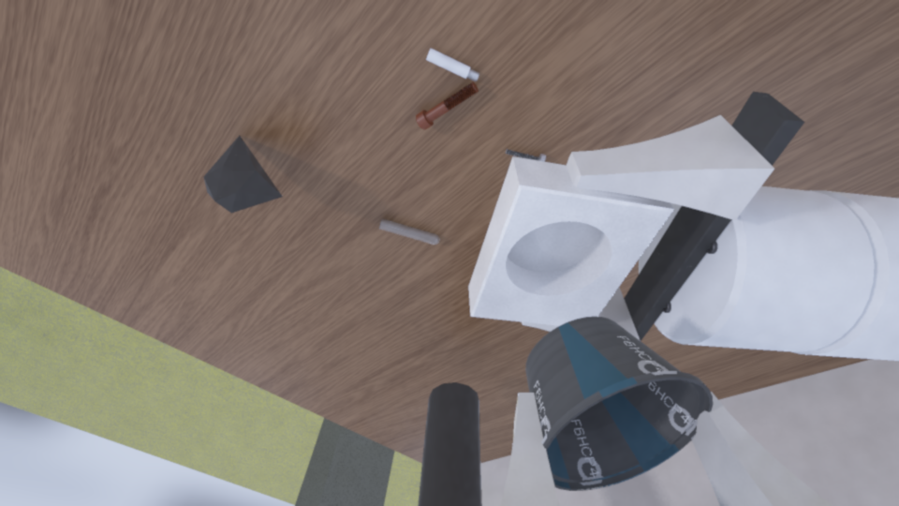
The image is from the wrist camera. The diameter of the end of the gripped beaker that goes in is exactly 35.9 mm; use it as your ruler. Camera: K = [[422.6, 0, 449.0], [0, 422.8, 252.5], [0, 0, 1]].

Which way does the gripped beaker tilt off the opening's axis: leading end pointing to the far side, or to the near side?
Far side
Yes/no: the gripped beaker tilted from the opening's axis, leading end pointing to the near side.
No
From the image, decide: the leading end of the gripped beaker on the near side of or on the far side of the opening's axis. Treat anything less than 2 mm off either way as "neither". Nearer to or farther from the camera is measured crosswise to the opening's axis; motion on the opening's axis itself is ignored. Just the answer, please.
Far side
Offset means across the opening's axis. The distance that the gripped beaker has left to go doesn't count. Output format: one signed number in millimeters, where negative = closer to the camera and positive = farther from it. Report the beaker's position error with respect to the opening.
18
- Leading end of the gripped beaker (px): (574, 355)
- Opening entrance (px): (558, 261)
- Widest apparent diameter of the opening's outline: 108 px
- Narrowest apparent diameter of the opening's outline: 71 px
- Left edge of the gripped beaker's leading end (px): (527, 376)
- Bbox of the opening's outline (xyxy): [506, 221, 611, 295]
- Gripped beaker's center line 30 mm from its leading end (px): (622, 433)
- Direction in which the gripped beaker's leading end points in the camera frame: [-0.22, -0.56, 0.80]
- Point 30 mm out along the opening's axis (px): (577, 330)
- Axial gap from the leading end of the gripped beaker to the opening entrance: 28 mm
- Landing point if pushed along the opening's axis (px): (558, 293)
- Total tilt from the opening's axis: 15.1 degrees
